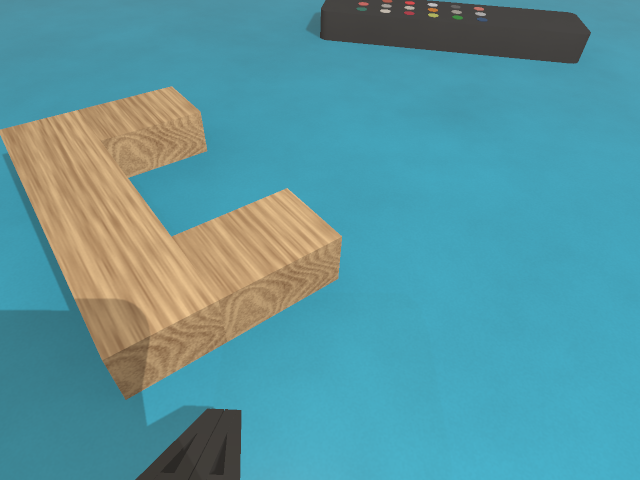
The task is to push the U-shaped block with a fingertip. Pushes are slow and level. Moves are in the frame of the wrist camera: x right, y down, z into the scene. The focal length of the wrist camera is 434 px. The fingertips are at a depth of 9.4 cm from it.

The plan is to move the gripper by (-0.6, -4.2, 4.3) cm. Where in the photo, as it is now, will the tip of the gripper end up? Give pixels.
(236, 243)

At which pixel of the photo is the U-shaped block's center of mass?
(137, 205)

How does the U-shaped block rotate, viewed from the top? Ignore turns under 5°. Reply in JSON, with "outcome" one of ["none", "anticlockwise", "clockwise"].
{"outcome": "anticlockwise"}
